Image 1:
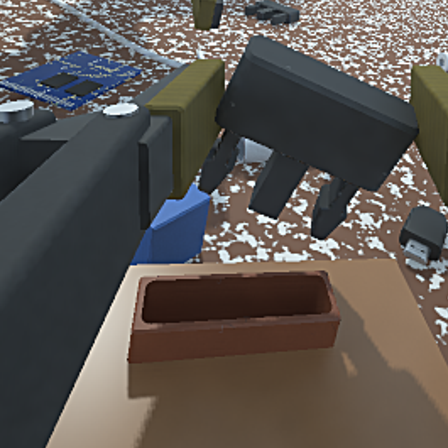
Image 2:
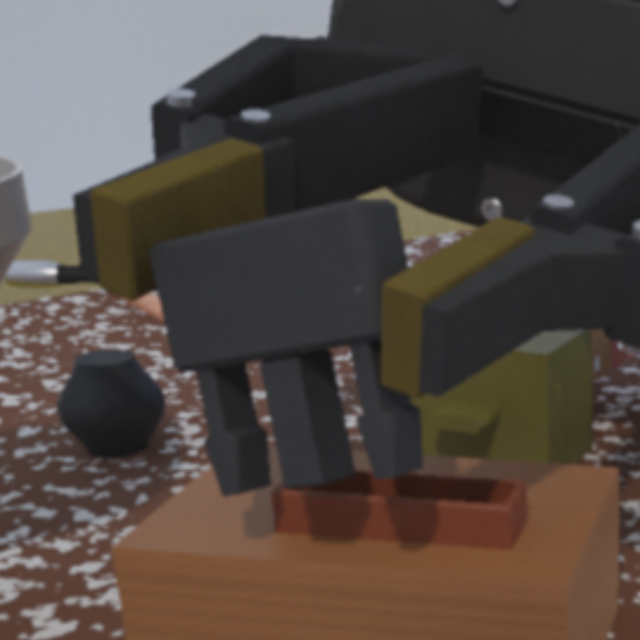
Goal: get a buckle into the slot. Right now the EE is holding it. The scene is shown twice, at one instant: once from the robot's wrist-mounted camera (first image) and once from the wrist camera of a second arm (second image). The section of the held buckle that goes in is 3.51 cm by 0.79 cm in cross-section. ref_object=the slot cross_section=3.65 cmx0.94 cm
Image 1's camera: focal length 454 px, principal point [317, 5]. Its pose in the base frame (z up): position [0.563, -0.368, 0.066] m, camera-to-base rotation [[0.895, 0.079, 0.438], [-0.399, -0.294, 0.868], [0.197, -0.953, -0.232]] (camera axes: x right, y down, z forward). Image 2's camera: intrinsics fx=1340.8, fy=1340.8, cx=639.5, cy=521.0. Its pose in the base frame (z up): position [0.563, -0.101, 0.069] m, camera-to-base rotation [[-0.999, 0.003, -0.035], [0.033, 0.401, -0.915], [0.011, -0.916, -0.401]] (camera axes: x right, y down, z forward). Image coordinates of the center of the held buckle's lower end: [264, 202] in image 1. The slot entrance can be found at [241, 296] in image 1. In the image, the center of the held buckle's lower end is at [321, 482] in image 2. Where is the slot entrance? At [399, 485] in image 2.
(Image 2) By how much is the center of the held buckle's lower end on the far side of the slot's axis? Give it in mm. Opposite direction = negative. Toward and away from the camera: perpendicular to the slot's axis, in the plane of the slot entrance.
-15.0
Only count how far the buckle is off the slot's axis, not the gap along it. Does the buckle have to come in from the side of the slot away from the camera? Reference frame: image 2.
No
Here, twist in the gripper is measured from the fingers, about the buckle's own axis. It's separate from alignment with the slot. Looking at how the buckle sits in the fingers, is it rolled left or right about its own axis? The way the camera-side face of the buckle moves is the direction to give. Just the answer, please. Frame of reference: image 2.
Left
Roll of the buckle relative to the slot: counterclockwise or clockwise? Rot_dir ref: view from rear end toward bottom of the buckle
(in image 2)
Clockwise
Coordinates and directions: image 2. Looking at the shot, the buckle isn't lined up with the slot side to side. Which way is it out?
Left
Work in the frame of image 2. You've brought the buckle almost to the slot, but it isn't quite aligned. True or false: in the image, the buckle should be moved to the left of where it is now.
False
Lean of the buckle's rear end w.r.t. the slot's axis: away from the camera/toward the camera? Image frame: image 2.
Away
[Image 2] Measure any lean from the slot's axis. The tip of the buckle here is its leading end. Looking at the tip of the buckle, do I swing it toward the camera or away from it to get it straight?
Away
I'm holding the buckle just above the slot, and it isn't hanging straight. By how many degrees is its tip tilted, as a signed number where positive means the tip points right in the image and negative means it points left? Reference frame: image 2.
7°
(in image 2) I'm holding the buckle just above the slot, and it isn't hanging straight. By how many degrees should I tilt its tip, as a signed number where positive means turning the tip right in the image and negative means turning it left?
-7°
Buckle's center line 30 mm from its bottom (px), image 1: [320, 108]
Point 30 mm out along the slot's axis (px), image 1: [266, 164]
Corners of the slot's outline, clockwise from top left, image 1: [146, 280], [322, 274], [334, 313], [139, 324]
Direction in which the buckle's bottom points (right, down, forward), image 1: [-0.43, 0.82, 0.37]
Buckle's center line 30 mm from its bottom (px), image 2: [279, 277]
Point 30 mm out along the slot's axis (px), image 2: [387, 302]
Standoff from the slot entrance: 7.4 mm
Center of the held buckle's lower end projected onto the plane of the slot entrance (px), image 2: [325, 528]
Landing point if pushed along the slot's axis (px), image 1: [259, 229]
